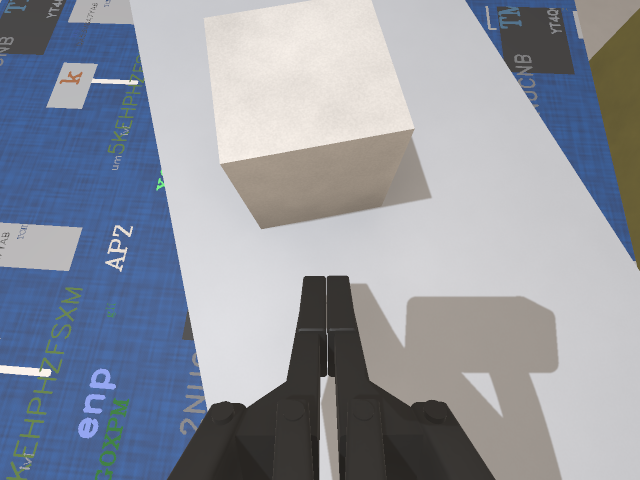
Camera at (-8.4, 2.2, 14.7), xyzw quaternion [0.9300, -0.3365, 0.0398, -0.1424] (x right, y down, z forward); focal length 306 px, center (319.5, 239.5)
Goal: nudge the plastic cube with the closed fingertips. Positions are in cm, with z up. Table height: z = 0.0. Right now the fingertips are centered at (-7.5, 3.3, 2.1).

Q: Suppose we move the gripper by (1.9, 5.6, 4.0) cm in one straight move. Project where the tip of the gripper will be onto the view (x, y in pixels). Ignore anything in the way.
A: (262, 115)

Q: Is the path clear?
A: No.
